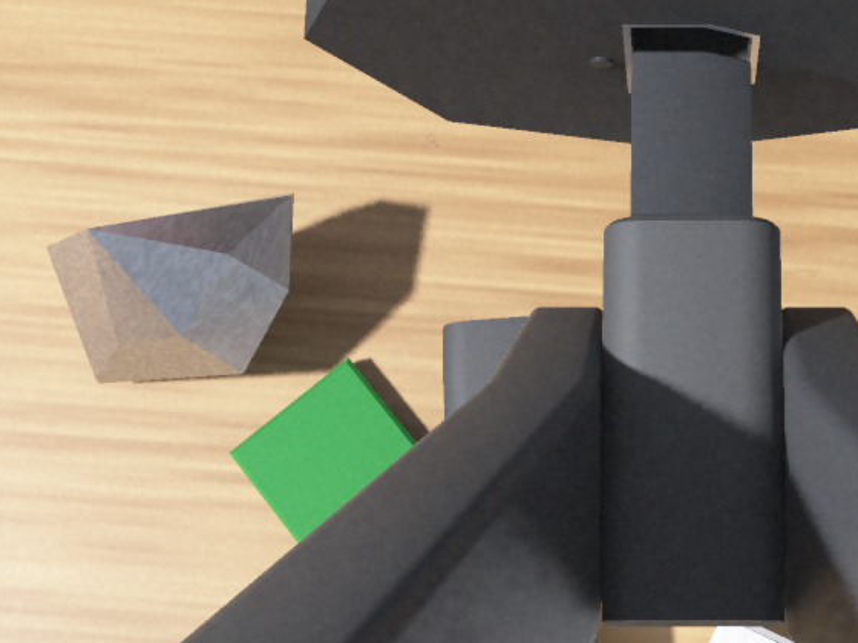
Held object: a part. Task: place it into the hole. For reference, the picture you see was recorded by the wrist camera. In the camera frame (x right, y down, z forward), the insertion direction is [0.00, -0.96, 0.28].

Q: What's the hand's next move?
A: It's lined up and straight, so slide it straight in.
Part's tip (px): (691, 81)
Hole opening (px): (691, 60)
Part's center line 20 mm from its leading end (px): (691, 299)
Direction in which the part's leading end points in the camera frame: [0.00, -0.96, 0.28]
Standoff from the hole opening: 2 mm
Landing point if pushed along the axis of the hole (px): (691, 60)
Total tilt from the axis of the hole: 0°
